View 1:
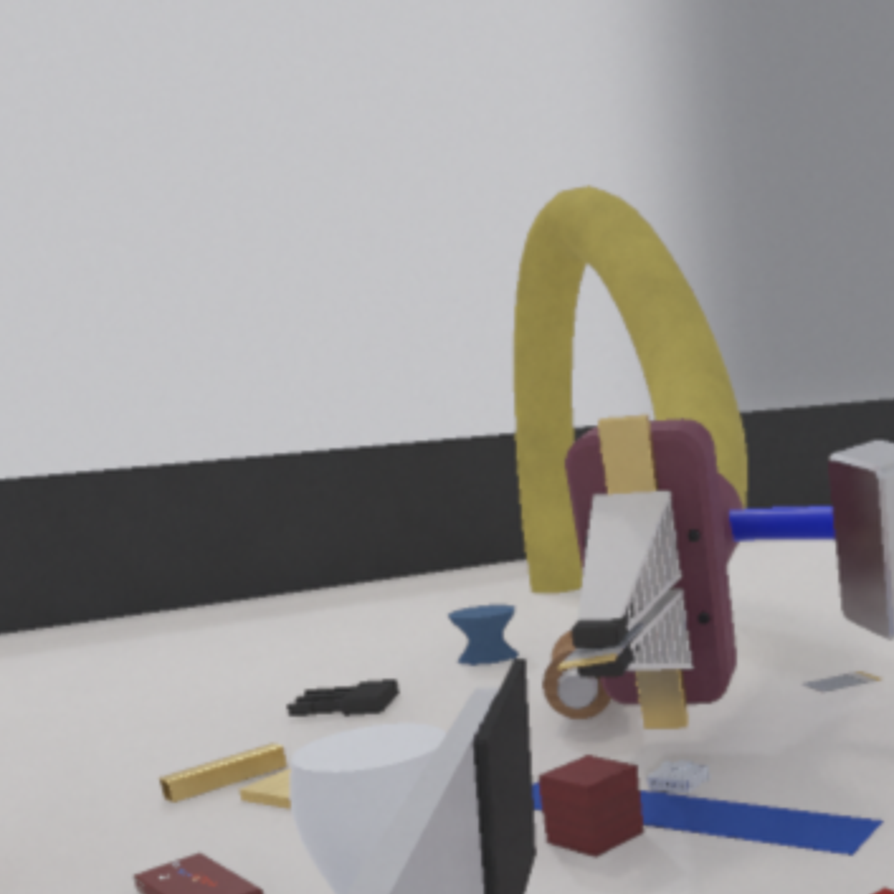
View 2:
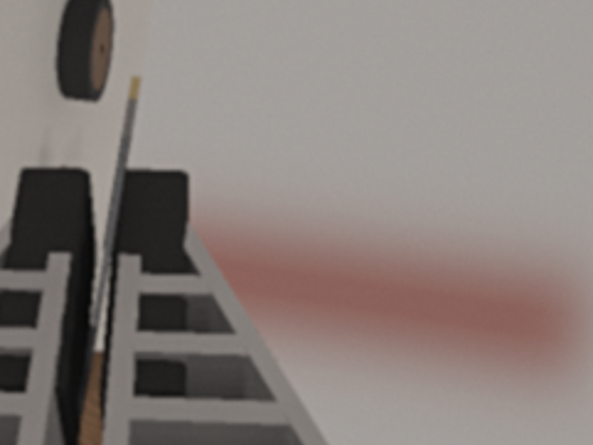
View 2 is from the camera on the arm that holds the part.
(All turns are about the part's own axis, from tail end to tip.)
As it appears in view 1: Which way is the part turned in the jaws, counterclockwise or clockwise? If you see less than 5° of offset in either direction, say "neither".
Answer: counterclockwise
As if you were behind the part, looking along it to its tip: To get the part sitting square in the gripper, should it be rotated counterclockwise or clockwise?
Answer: counterclockwise
